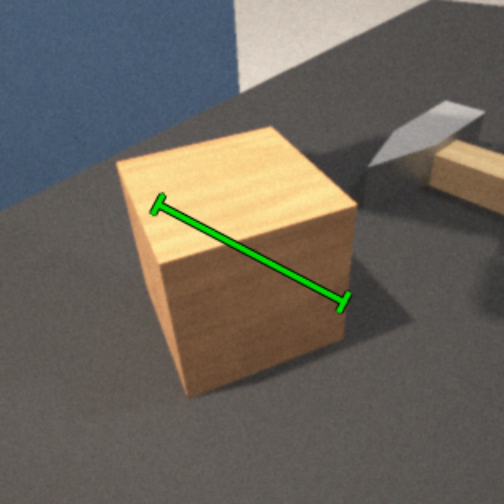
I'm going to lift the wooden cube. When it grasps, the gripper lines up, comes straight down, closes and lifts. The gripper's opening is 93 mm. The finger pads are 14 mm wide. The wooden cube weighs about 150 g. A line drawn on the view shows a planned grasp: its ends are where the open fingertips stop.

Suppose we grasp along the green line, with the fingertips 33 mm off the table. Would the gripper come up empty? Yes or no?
No
